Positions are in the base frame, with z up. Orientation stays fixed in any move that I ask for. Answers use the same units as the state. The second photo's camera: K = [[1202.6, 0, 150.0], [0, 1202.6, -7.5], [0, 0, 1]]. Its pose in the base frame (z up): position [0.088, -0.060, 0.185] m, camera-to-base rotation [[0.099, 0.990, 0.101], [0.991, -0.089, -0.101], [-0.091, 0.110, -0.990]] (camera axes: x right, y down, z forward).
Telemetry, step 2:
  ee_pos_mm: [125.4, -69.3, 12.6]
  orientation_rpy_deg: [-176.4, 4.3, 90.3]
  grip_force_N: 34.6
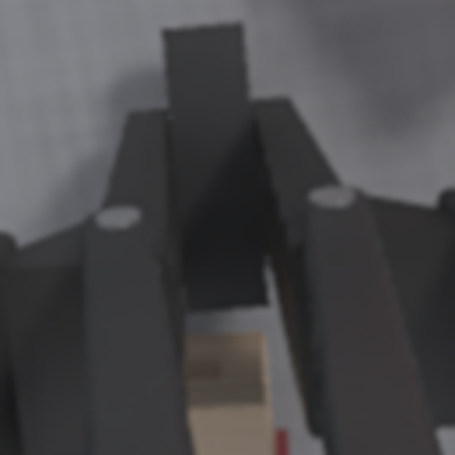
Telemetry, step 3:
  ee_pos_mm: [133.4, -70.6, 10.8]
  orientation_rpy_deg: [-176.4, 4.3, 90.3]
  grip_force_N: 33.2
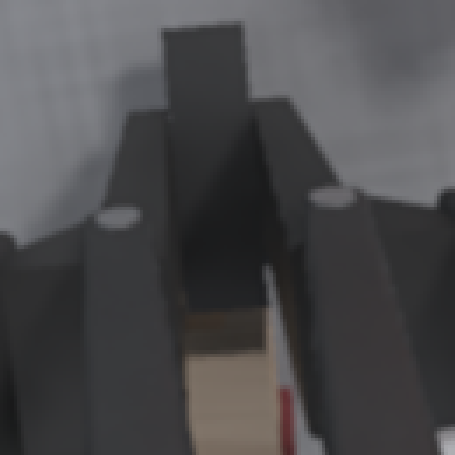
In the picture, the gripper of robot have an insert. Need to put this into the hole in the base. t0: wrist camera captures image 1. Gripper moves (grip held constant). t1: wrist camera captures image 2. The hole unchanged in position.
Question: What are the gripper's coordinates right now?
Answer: [133.4, -70.6, 10.8]

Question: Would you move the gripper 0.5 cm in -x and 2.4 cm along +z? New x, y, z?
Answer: [128.4, -70.6, 34.8]

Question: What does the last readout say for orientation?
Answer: [-176.4, 4.3, 90.3]
